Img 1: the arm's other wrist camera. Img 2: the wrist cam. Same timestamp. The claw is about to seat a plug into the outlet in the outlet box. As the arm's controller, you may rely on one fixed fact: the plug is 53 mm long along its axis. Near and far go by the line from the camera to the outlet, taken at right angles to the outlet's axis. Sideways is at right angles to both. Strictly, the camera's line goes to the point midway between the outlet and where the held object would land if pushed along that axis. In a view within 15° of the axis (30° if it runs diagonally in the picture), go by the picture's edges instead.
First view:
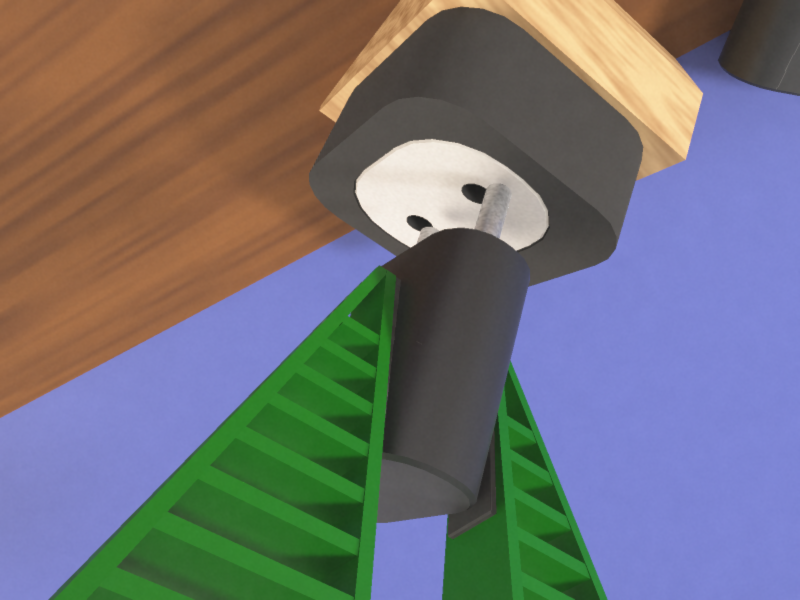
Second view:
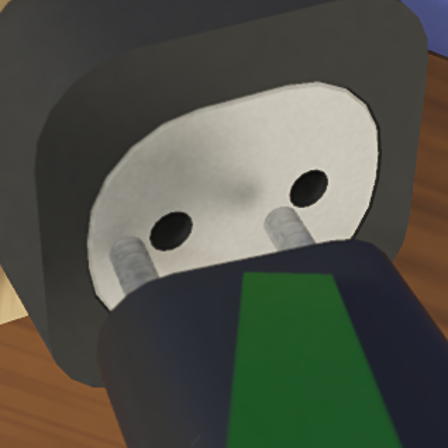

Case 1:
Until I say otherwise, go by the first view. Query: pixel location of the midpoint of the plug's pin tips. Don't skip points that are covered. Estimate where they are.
[464, 212]

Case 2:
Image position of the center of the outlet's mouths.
[446, 209]

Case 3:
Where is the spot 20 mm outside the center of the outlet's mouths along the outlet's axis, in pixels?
[408, 299]

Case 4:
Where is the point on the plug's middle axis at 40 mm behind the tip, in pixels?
[401, 410]

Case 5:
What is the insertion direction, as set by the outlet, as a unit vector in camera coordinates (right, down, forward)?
[0.36, -0.84, 0.41]

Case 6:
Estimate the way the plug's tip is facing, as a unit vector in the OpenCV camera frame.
[0.28, -0.80, 0.52]

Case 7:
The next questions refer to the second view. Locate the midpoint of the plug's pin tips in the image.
[203, 233]

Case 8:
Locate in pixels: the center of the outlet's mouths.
[241, 209]

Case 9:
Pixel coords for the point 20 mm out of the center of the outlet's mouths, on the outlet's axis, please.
[328, 308]

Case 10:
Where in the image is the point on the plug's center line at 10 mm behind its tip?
[232, 287]

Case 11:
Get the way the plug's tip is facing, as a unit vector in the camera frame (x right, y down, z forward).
[-0.34, -0.52, 0.79]

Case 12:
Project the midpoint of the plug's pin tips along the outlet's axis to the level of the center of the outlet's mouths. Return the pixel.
[193, 220]

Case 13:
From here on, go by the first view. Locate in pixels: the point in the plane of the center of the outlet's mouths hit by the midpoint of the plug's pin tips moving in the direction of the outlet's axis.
[469, 200]

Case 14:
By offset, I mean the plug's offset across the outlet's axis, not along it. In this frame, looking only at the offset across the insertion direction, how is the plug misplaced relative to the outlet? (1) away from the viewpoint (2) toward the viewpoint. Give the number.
2

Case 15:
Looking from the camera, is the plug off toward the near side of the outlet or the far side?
Near side

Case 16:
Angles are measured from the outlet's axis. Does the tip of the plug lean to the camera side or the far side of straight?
It leans to the far side, by 8°.

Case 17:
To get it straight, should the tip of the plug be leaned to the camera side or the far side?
Lean it 8° to the camera side.

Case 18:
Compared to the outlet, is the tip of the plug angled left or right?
Left.

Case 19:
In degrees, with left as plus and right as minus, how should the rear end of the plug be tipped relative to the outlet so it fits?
+3°

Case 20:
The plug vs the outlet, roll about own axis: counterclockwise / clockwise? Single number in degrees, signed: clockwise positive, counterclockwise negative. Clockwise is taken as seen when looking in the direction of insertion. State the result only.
+1

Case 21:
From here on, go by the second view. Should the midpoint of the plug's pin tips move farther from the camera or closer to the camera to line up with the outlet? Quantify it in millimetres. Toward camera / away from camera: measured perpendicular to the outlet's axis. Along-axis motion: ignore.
farther, 3.9 mm

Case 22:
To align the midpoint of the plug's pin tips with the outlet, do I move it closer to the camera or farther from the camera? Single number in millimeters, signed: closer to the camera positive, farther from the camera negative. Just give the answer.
-3.9
